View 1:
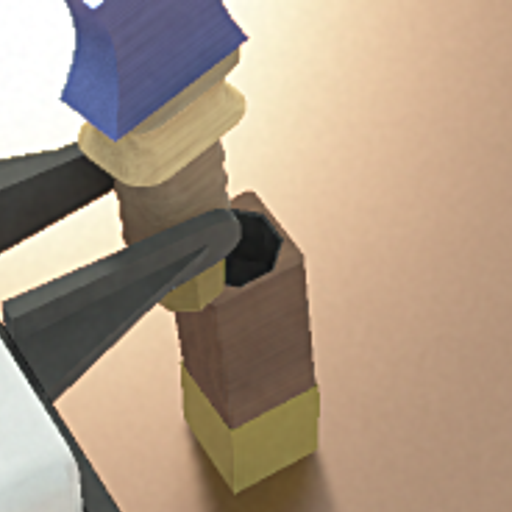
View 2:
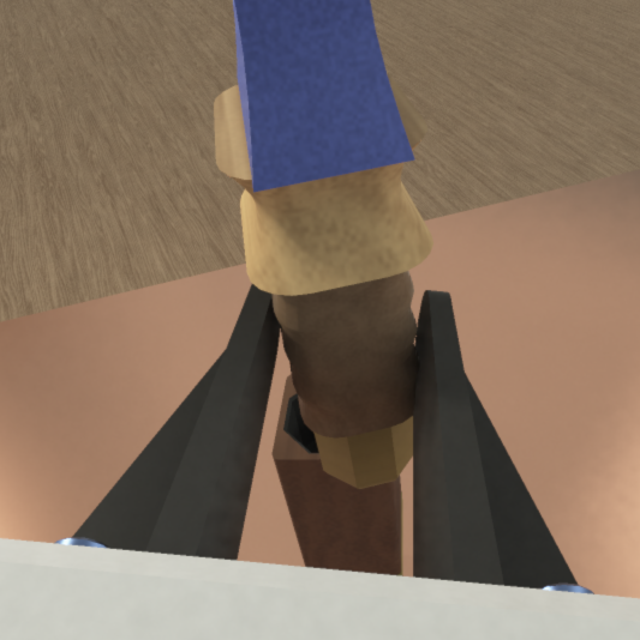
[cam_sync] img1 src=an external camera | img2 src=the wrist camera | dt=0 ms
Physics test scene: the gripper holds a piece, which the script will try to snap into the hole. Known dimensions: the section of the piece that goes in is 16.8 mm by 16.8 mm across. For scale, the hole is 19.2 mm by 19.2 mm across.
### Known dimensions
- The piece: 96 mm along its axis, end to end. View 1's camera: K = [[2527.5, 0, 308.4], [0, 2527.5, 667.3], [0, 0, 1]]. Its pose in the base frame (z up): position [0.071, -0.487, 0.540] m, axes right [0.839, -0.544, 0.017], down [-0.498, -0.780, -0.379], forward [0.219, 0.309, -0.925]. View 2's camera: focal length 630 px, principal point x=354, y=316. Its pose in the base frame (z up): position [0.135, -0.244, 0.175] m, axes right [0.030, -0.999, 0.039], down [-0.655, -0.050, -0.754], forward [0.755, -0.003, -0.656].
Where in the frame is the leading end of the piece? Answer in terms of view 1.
x=184, y=283
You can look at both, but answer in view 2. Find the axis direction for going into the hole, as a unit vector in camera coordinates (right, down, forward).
[0.10, 0.76, 0.65]
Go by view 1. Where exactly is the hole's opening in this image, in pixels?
x=232, y=247
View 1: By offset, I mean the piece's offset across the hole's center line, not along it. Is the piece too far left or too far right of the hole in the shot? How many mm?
Left, 11.1 mm
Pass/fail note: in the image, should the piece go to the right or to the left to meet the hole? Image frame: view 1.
To the right
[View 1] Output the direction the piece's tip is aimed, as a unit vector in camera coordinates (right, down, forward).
[0.05, 0.51, 0.86]
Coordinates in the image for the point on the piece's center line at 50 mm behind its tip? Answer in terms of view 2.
x=326, y=204
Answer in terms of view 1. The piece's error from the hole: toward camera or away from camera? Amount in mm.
Toward camera, 13.8 mm.
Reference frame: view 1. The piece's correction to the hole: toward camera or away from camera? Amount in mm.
Away from camera, 13.8 mm.
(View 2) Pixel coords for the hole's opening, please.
x=334, y=412
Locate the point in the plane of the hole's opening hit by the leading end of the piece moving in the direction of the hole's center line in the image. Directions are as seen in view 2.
x=371, y=476
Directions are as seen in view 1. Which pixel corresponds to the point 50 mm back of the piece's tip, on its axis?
x=161, y=114
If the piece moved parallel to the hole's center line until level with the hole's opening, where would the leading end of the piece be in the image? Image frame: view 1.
x=188, y=305
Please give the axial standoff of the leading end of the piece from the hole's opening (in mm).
7.8 mm
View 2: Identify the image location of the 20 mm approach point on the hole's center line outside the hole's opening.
x=322, y=342
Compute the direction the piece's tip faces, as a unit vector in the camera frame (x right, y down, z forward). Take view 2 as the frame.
[0.12, 0.77, 0.63]
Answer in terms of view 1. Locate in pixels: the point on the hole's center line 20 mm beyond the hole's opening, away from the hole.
x=224, y=186
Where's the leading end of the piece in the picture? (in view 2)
x=368, y=450
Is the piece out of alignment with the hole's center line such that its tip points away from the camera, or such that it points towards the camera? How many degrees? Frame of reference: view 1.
Towards, 1.9°
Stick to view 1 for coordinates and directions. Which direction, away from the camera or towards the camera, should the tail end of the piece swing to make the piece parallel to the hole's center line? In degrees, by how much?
Towards, 1.9°
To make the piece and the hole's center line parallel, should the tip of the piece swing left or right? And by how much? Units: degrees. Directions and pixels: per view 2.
Left, 1.2°
